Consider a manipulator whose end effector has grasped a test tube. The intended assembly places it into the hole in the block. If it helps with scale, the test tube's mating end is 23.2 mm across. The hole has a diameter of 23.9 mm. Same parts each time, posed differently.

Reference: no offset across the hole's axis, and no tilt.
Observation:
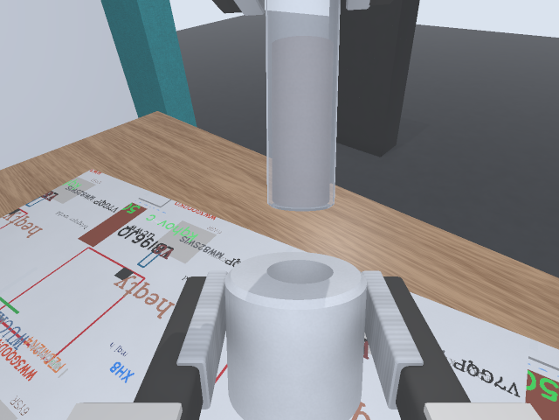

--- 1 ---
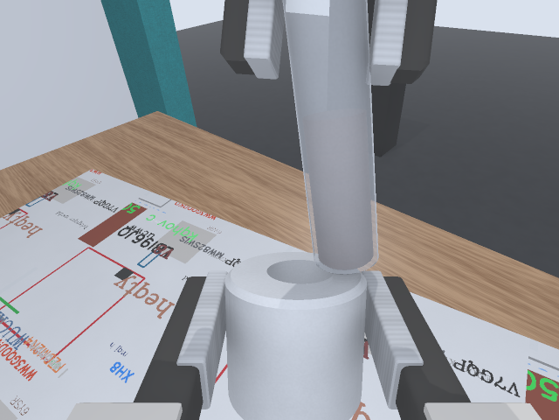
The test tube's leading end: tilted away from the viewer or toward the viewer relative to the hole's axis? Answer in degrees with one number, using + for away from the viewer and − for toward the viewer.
12

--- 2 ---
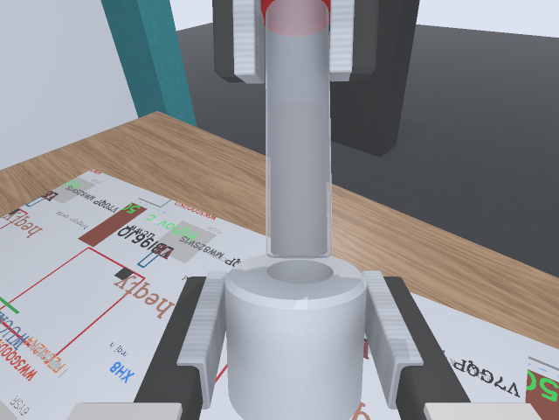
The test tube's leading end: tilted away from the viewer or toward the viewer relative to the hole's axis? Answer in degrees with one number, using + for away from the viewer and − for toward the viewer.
-15

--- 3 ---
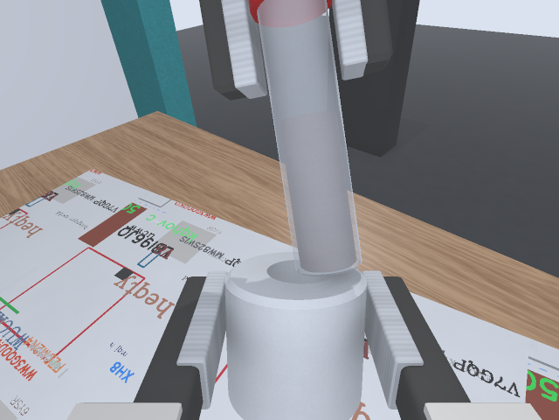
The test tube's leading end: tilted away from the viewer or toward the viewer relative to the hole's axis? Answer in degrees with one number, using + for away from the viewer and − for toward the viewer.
-5

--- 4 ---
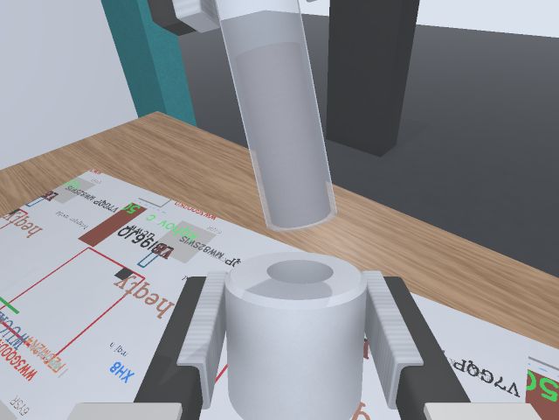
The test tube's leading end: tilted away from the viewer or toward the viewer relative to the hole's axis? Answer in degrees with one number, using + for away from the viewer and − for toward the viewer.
3

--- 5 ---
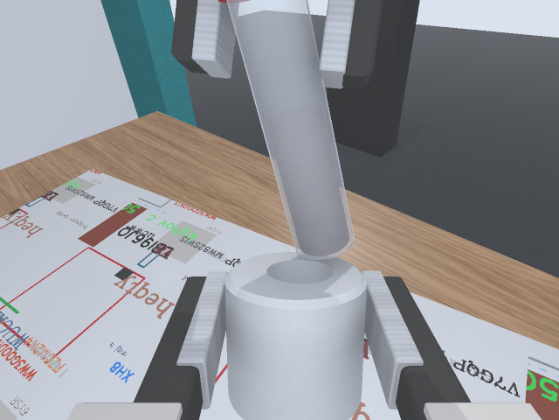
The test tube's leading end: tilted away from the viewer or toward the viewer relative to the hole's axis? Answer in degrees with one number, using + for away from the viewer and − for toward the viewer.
14

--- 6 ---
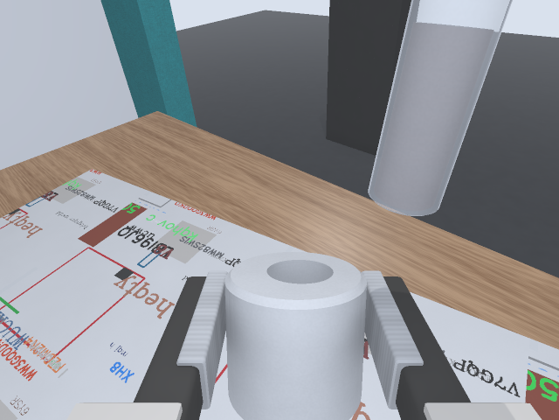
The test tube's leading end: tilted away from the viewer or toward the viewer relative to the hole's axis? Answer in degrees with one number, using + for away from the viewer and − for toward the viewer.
18

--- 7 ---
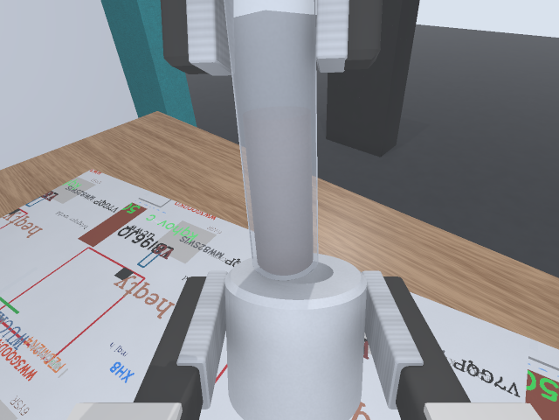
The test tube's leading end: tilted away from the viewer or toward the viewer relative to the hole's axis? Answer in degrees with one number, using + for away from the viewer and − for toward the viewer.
15
